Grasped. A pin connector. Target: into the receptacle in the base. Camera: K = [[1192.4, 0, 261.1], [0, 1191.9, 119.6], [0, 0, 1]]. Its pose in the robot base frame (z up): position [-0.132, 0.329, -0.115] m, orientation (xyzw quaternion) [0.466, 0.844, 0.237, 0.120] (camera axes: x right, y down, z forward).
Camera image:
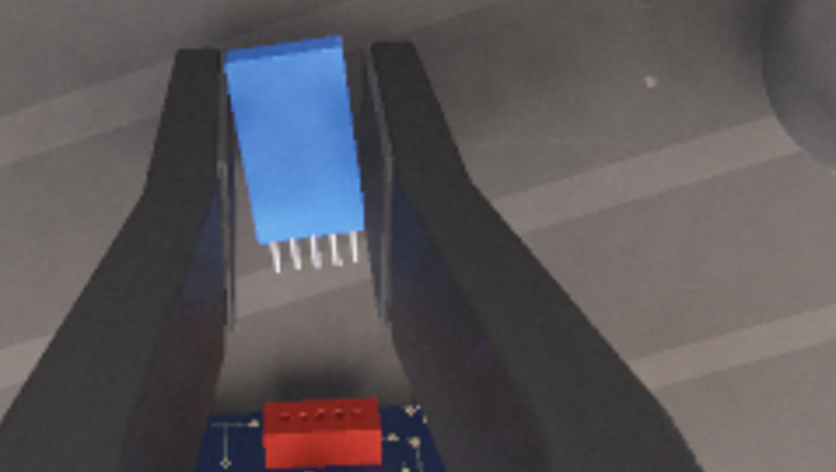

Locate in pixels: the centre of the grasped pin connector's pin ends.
[317, 265]
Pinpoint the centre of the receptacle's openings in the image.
[321, 415]
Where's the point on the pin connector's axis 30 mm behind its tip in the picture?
[284, 63]
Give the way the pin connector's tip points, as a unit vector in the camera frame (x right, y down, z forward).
[0.15, 0.85, 0.51]
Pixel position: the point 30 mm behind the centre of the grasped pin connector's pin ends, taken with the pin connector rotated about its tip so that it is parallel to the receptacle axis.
[310, 61]
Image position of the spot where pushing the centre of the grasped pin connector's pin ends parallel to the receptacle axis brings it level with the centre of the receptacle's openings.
[322, 419]
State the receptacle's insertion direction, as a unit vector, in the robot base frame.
[0.82, 0.58, 0.00]
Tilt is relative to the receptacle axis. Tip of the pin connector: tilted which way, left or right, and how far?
6° to the right
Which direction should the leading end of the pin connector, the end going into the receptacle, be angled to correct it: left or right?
left
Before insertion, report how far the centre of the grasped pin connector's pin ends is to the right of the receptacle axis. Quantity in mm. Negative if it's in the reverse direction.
0.2
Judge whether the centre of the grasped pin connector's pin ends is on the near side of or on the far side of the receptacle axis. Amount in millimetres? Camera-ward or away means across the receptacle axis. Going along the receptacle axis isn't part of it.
Near side, 0.7 mm
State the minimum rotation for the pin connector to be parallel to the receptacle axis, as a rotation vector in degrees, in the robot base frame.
[0, 0, -6]
